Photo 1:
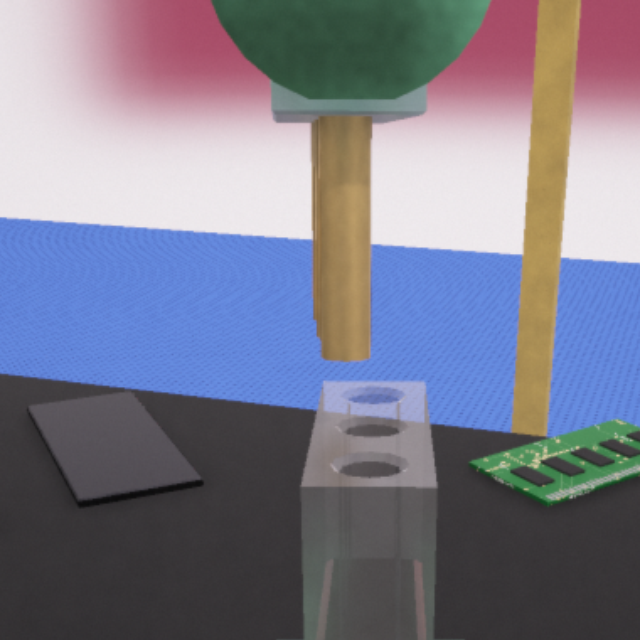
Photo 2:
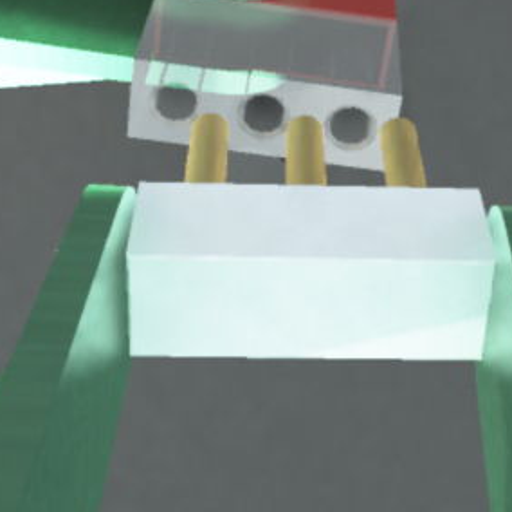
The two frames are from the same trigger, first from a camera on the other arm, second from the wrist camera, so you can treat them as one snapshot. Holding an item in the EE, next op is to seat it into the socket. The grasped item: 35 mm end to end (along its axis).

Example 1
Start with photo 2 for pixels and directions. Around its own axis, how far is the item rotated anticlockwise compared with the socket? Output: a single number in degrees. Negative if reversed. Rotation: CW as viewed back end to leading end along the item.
5
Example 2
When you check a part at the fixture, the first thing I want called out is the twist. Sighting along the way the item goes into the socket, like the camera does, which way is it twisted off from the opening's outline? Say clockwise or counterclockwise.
counterclockwise
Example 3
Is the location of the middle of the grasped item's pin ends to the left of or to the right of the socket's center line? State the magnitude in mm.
6 mm right
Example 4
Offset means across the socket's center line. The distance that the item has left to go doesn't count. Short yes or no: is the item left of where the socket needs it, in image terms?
No
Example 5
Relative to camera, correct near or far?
Far
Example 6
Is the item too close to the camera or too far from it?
Too close
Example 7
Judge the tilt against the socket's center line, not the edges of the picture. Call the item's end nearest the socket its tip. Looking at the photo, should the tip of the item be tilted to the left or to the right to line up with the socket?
To the right.
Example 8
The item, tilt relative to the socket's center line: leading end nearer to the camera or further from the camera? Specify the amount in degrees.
0°
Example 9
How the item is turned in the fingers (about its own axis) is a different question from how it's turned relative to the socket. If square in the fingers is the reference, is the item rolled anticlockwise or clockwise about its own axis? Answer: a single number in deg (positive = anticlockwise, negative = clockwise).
0
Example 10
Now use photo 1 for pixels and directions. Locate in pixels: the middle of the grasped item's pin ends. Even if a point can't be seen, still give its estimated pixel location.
(339, 336)
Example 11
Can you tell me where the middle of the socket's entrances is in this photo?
(372, 426)
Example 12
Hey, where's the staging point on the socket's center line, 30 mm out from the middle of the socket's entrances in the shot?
(372, 119)
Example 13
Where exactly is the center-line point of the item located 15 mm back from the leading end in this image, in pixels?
(338, 188)
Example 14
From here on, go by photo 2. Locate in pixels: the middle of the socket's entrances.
(263, 116)
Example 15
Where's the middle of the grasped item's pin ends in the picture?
(304, 130)
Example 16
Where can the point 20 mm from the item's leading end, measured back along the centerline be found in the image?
(307, 224)
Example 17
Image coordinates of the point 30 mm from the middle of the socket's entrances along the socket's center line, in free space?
(245, 251)
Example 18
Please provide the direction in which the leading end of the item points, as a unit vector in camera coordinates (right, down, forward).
[-0.04, -0.48, 0.88]
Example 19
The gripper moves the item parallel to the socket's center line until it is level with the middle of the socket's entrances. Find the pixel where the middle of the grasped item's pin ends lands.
(306, 99)
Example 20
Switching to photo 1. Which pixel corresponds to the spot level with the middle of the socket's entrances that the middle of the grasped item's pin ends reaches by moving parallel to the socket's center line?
(339, 411)
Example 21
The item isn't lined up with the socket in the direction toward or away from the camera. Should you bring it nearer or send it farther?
Nearer
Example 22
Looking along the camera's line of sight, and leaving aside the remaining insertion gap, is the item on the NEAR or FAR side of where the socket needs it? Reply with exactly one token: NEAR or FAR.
FAR
